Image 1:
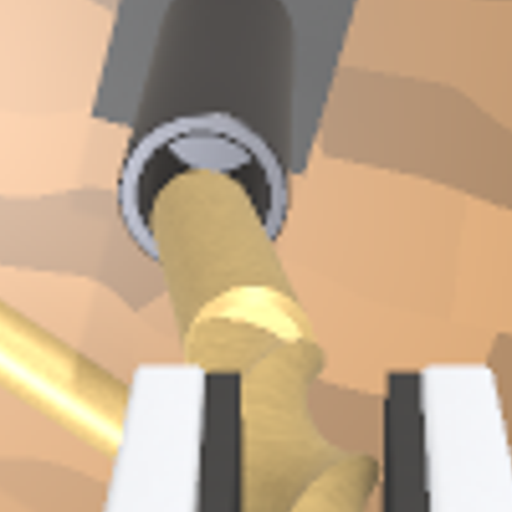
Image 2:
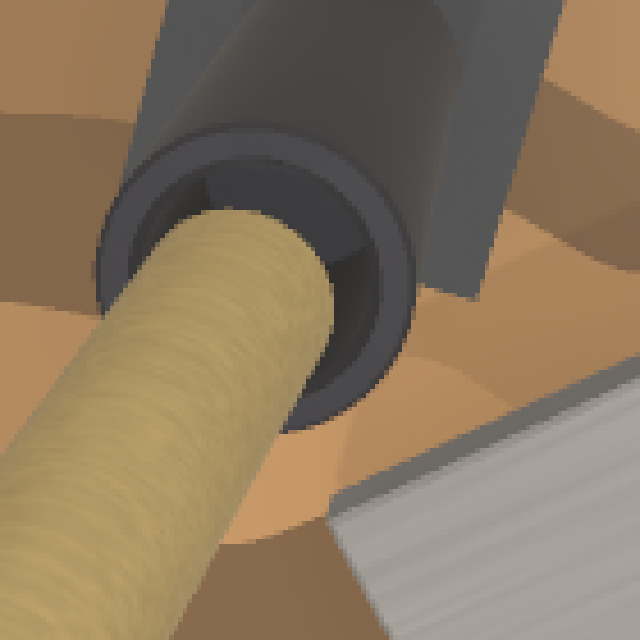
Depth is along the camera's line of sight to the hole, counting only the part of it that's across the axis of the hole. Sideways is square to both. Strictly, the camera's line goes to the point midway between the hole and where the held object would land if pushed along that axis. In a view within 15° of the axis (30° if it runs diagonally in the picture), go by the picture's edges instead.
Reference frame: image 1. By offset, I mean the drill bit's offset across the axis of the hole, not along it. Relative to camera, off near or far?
Far
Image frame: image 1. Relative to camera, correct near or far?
Near
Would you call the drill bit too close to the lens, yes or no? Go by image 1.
No
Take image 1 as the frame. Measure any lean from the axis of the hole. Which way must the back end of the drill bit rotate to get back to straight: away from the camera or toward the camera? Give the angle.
Away from the camera, 8°
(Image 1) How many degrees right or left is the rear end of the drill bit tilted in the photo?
6° right.
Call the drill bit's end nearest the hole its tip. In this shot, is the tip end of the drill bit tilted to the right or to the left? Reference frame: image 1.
It's tilted to the left.
